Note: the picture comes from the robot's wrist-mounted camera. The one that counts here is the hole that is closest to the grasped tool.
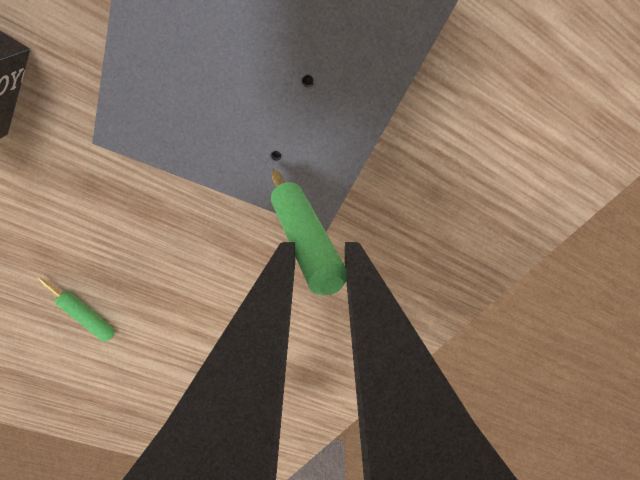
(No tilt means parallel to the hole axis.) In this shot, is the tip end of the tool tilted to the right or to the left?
It's tilted to the left.

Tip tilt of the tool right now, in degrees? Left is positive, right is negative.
+19°

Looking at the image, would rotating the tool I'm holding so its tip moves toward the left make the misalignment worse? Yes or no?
Yes
